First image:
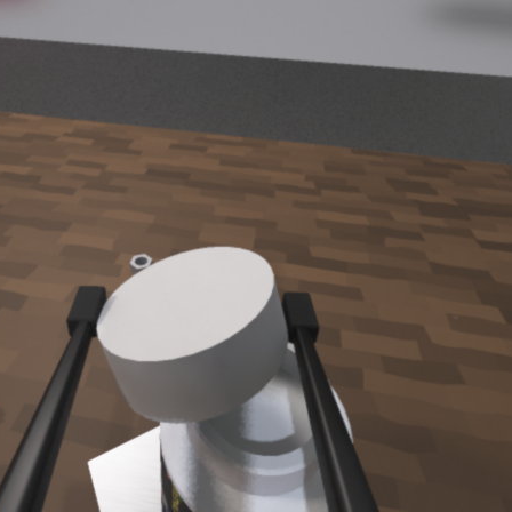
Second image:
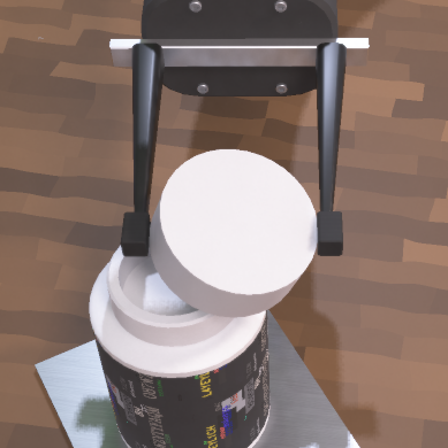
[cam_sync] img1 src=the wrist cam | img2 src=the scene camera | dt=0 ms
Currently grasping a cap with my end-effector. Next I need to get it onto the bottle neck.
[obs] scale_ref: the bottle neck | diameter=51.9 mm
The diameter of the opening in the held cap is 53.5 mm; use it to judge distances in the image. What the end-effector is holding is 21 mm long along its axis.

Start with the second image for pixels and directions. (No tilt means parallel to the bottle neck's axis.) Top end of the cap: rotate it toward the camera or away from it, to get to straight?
Away
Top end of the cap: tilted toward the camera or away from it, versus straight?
Toward
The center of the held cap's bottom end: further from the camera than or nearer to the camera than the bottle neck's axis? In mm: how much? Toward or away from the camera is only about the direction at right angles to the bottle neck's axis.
5.3 mm nearer
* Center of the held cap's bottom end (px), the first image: [202, 346]
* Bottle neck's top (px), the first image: [259, 389]
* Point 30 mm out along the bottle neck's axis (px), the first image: [269, 329]
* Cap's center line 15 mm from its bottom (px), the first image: [190, 308]
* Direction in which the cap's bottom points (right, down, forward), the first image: [0.26, 0.93, 0.26]
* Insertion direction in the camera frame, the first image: [-0.04, 0.88, 0.48]
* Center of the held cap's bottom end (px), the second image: [226, 245]
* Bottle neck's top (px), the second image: [174, 271]
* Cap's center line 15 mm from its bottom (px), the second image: [236, 227]
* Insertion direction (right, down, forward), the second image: [-0.01, 0.61, 0.79]
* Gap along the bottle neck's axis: 17.9 mm
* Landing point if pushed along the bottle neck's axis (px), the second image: [228, 276]
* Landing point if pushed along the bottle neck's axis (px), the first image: [200, 380]
